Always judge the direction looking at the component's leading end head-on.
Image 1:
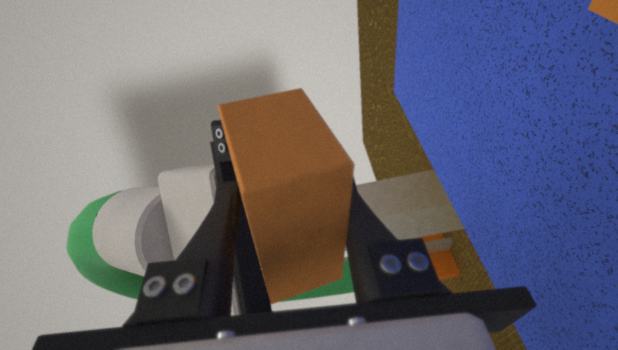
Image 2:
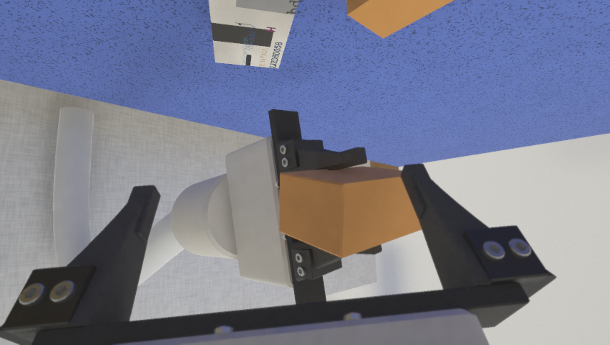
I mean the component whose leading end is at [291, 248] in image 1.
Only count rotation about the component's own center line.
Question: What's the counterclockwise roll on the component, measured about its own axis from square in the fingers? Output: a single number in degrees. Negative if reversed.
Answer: -15
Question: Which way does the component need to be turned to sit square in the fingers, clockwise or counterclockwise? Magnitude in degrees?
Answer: 15 degrees counterclockwise
